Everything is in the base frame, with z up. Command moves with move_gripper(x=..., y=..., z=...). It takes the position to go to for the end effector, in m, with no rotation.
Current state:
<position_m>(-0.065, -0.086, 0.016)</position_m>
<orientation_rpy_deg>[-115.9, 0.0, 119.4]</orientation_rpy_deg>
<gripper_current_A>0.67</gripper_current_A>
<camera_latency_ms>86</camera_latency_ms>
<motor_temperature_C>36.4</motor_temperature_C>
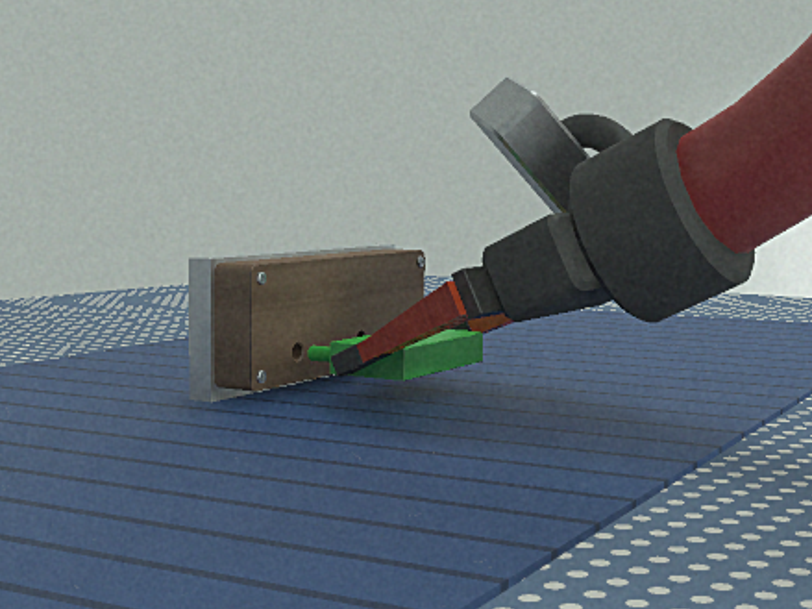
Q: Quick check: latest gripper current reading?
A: 0.67 A
